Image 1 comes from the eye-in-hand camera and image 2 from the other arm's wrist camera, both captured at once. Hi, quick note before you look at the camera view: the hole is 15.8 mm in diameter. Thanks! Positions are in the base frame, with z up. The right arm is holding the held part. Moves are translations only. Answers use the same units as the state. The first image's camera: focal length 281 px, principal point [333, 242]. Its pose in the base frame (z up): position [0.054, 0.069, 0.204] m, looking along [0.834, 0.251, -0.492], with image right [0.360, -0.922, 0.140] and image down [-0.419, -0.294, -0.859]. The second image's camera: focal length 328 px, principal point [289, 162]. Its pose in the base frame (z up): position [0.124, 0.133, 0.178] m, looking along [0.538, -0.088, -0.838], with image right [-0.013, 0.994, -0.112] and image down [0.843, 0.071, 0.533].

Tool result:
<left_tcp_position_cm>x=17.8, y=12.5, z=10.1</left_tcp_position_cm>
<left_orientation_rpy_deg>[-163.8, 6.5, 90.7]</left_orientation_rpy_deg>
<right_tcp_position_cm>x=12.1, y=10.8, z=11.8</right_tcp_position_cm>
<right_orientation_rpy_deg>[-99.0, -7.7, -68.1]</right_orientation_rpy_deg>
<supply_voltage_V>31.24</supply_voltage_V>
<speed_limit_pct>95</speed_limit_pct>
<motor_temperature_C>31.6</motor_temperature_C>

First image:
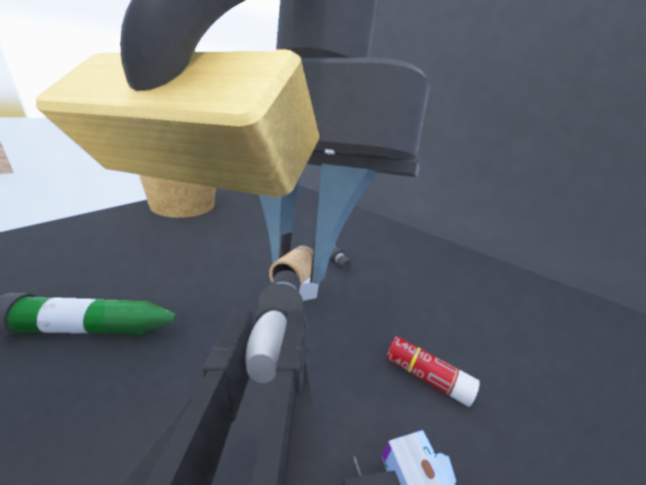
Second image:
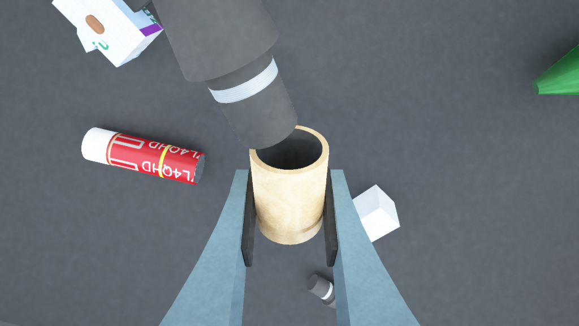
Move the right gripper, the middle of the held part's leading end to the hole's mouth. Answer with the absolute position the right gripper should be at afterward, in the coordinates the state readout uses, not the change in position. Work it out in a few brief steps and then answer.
Now at x=12.1, y=10.8, z=11.8
Move by x=0.5, y=0.4, z=-0.2
x: 12.1 + 0.5 = 12.6
y: 10.8 + 0.4 = 11.2
z: 11.8 - 0.2 = 11.6
Final answer: x=12.6, y=11.2, z=11.6
